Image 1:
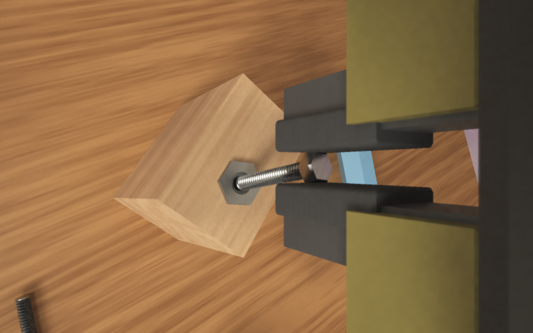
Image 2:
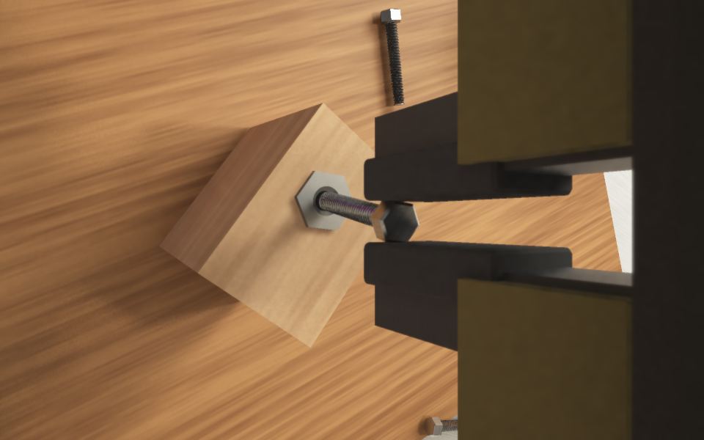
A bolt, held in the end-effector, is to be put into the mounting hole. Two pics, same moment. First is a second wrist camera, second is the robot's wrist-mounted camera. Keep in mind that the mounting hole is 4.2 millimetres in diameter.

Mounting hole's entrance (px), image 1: [241, 183]
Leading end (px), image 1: [242, 183]
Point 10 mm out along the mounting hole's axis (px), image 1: [261, 182]
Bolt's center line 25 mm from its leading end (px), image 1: [305, 169]
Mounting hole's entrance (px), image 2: [326, 201]
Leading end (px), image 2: [327, 201]
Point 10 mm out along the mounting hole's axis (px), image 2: [349, 202]
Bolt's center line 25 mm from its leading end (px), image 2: [385, 218]
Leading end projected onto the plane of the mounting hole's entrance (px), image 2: [326, 201]
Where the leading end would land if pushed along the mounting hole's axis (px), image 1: [241, 183]
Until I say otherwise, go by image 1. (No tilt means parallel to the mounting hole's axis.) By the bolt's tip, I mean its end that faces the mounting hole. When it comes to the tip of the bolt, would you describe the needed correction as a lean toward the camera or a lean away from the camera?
Away
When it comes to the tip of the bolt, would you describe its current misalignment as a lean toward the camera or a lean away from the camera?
Toward
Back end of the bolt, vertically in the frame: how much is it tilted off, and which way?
5°, up
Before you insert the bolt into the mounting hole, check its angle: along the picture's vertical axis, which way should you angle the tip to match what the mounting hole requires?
Up
